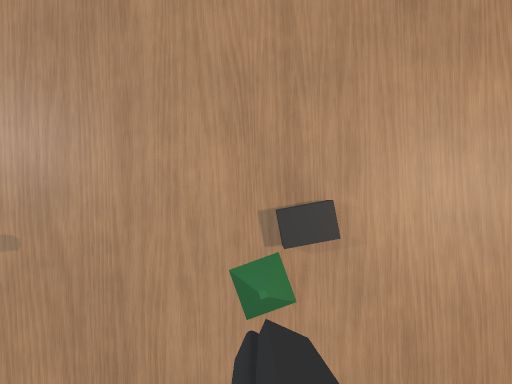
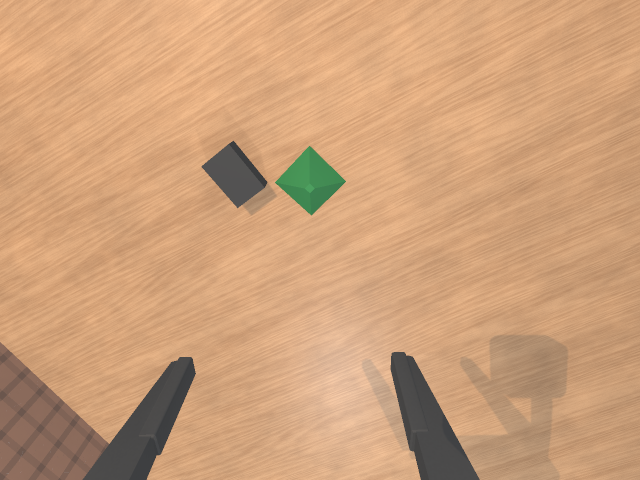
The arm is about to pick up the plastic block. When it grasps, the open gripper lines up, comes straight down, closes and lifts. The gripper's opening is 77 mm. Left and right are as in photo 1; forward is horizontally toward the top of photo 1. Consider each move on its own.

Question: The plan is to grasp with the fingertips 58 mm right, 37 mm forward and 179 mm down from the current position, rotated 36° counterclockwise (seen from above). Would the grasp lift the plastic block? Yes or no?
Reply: Yes

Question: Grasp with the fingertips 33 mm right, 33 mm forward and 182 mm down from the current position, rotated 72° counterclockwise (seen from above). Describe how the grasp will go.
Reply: It slips out as the fingers close.

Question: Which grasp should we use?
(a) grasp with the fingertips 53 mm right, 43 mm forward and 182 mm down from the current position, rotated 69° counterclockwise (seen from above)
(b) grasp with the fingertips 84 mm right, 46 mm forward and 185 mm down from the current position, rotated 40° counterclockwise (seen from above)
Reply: (a)
